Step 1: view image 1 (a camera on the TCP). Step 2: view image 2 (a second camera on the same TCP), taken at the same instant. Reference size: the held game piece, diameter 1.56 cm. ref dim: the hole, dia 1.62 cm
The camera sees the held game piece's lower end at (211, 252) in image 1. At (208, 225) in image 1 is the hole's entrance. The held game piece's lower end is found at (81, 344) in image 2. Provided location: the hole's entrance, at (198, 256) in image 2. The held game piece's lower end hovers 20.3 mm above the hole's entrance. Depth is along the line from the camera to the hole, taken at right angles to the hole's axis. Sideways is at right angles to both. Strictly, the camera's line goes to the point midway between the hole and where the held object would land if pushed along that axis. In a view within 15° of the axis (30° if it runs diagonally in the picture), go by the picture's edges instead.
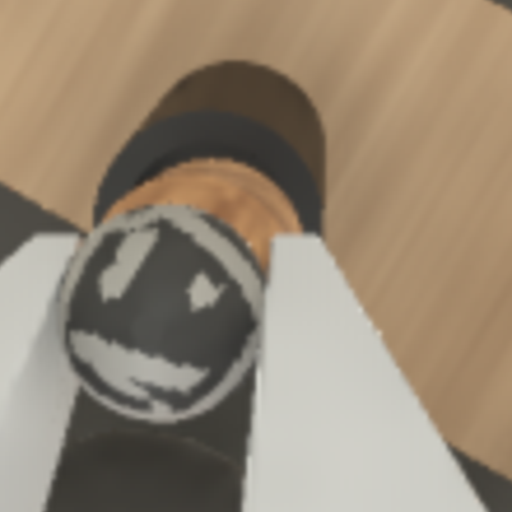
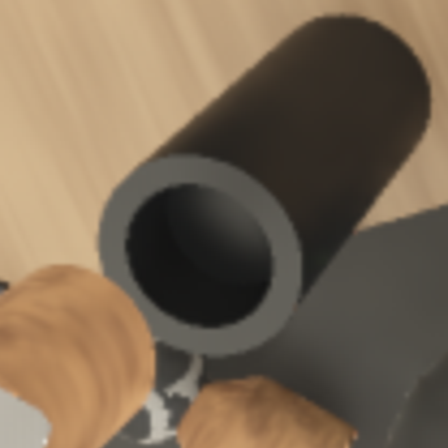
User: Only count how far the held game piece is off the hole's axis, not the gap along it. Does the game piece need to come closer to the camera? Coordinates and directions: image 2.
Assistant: No.
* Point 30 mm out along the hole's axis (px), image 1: (176, 311)
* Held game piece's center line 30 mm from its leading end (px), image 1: (157, 318)
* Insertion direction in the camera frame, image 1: [0.00, -0.03, 1.00]
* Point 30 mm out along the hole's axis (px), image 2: (24, 444)
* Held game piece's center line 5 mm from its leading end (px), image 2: (43, 375)
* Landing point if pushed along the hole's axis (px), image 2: (192, 230)
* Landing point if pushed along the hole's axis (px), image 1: (228, 202)
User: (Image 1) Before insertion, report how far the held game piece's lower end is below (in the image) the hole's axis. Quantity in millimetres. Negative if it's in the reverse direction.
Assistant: -2
